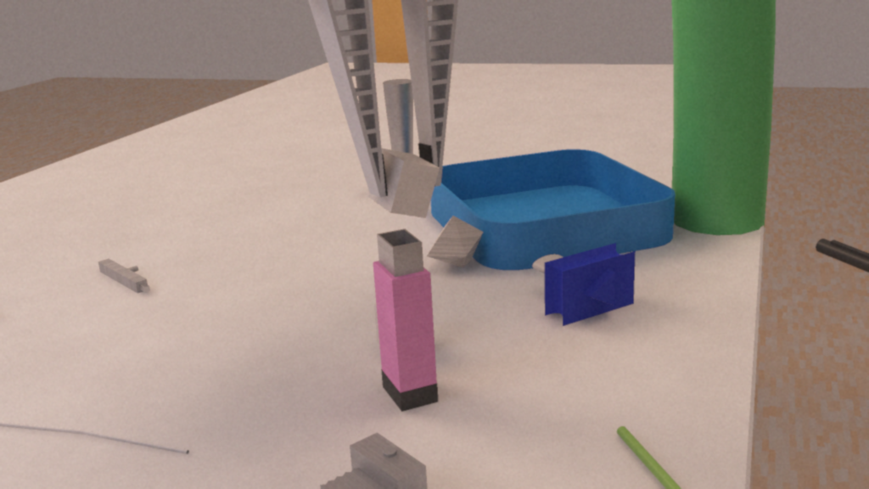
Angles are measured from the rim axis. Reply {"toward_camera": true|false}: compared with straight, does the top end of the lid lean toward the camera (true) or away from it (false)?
{"toward_camera": false}
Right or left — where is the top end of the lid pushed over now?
It is pushed over to the right.
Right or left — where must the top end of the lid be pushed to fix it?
It must be pushed to the left.
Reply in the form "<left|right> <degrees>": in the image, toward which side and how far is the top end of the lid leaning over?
right 18
